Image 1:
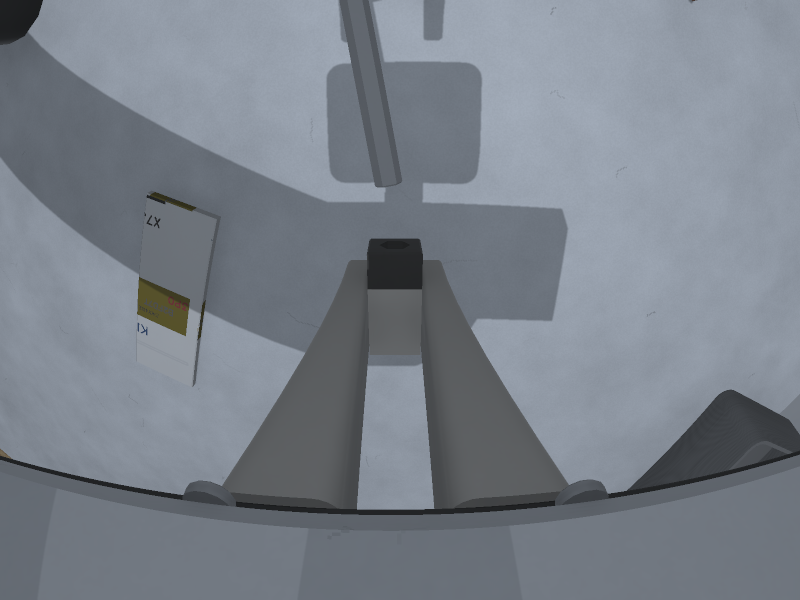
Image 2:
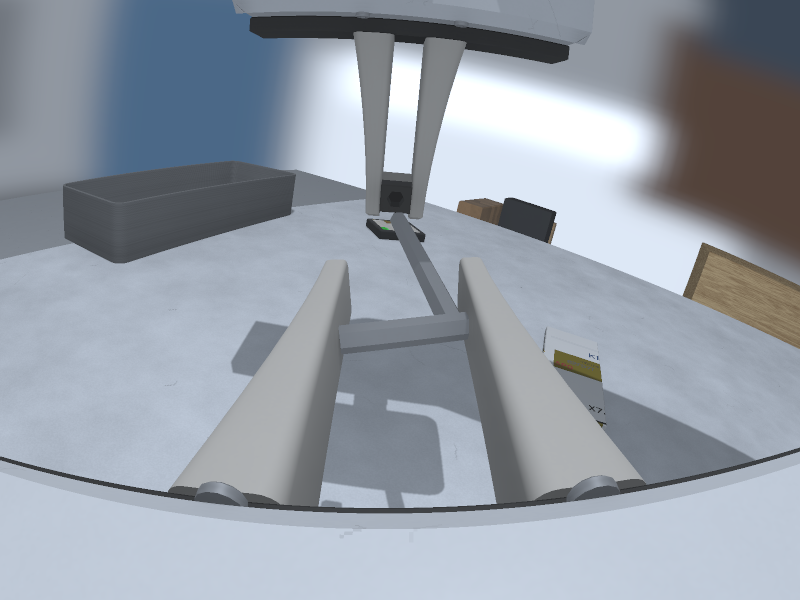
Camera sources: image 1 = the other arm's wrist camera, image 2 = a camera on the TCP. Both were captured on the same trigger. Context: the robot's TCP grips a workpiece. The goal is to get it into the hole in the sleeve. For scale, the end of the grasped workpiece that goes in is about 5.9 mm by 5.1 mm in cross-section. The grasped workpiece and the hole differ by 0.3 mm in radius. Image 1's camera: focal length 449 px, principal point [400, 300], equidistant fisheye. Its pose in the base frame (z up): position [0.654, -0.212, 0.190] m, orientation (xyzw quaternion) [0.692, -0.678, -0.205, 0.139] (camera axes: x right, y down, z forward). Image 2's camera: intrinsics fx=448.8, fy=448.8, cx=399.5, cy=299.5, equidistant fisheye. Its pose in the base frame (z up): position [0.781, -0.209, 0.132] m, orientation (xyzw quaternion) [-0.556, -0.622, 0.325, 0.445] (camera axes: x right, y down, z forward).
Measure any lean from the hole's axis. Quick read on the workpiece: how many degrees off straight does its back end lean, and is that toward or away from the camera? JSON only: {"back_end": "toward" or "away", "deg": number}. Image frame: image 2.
{"back_end": "away", "deg": 2}
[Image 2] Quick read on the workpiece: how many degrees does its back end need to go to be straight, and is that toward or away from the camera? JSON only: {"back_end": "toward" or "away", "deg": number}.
{"back_end": "toward", "deg": 2}
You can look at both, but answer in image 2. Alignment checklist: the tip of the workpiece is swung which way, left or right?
left
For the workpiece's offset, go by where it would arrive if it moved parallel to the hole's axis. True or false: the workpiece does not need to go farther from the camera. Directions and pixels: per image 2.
True
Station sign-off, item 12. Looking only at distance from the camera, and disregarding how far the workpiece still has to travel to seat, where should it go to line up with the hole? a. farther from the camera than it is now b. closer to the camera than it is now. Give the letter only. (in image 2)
b
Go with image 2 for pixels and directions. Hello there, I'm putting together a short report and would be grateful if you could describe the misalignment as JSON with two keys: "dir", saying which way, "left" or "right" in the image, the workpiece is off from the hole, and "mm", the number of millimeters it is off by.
{"dir": "right", "mm": 1.0}
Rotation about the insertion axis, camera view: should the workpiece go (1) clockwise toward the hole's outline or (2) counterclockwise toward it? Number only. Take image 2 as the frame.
1
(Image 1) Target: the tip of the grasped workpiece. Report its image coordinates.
[388, 185]
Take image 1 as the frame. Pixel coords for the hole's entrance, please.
[394, 244]
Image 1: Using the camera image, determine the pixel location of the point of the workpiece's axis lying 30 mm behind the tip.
[363, 47]
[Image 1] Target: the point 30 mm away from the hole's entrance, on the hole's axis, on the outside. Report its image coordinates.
[394, 101]
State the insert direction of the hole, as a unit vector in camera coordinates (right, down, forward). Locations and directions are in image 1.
[0.00, 0.91, 0.41]
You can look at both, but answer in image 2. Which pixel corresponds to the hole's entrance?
[395, 199]
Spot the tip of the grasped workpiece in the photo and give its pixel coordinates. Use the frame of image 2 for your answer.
[398, 219]
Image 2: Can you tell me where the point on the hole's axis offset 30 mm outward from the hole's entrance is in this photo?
[394, 224]
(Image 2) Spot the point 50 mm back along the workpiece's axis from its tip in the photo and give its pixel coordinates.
[433, 287]
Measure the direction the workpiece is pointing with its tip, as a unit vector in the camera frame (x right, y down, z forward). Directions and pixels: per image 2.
[-0.17, -0.49, 0.85]
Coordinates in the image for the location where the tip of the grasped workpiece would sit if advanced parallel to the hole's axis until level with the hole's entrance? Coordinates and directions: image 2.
[398, 209]
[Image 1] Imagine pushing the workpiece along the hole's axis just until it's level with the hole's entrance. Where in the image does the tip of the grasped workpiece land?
[389, 239]
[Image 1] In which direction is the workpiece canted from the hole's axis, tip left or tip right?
Right
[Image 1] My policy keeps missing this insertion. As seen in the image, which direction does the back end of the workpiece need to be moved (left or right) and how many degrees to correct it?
Right, 10 degrees
